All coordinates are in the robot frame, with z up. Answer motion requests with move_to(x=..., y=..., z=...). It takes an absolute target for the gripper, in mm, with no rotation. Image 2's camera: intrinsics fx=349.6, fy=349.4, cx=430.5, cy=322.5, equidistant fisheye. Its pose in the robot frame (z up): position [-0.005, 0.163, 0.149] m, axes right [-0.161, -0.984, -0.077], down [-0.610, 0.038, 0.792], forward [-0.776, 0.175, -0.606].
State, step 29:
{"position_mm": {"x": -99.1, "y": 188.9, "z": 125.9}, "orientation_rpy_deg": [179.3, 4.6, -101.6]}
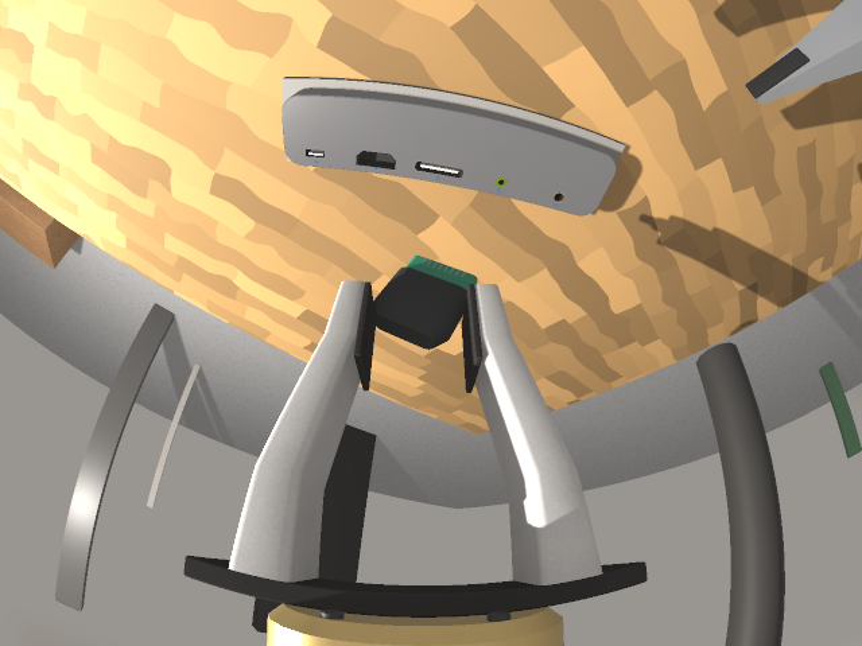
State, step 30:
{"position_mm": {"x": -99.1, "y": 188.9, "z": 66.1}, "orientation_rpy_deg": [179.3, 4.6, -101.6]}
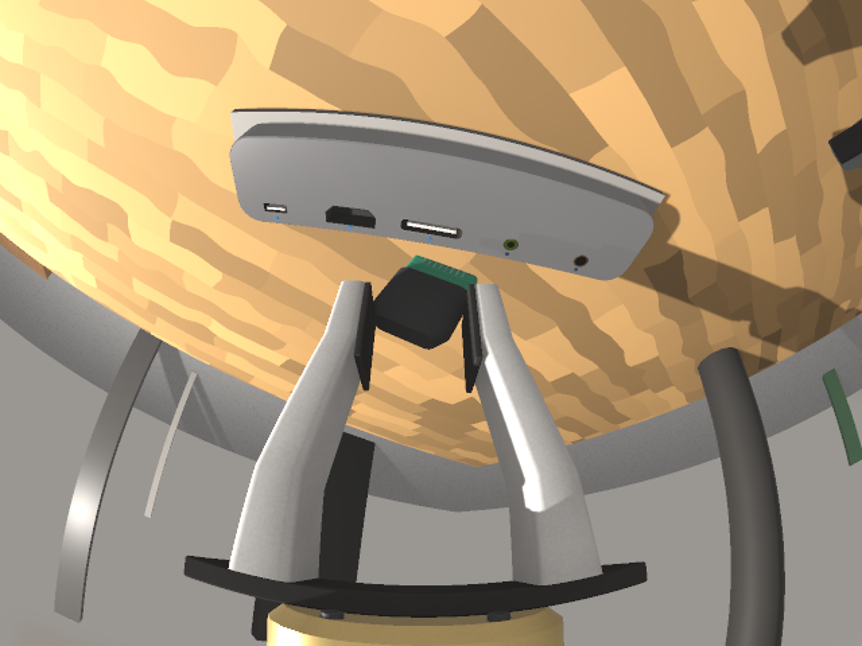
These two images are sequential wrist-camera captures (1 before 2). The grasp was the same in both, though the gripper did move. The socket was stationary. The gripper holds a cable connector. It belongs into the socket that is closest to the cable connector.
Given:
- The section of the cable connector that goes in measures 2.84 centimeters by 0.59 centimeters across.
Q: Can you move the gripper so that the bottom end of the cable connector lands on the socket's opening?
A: move_to(x=-96.8, y=196.1, z=40.6)

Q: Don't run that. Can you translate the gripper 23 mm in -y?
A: move_to(x=-99.1, y=165.9, z=66.1)

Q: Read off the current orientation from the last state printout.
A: [179.3, 4.6, -101.6]
